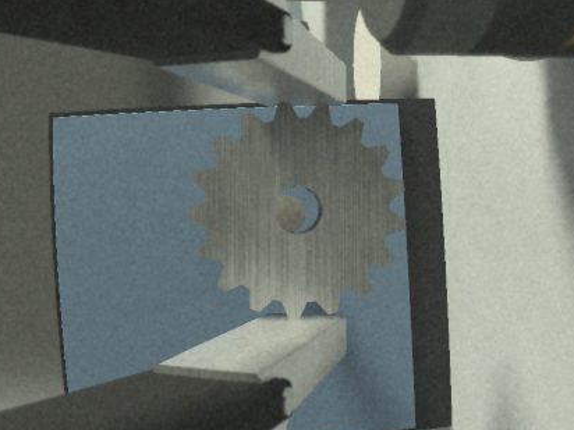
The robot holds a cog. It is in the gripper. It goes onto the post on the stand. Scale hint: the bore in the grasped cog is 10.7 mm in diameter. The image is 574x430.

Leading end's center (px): (295,209)
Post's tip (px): (286,214)
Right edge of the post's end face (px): (305,214)
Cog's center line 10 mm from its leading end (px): (298,210)
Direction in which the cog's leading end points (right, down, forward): [-0.12, 0.00, 0.99]

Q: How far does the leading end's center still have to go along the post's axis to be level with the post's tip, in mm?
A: Hard to tell from nearly end-on: roughly 0 to 10 mm. A look from the side would help.
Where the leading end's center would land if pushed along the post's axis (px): (294,209)

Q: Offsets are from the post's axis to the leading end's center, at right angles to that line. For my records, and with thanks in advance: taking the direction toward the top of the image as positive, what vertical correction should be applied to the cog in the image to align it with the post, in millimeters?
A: -1.1 mm

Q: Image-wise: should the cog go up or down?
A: Down

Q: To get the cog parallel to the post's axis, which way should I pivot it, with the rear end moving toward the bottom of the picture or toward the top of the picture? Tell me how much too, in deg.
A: 2.7° up

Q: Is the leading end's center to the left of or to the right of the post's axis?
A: Right
